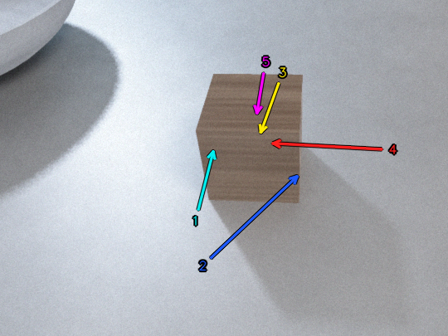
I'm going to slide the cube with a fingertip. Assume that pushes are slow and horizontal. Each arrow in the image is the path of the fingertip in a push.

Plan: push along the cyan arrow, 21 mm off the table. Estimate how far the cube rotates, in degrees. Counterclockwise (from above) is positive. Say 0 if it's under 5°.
-23
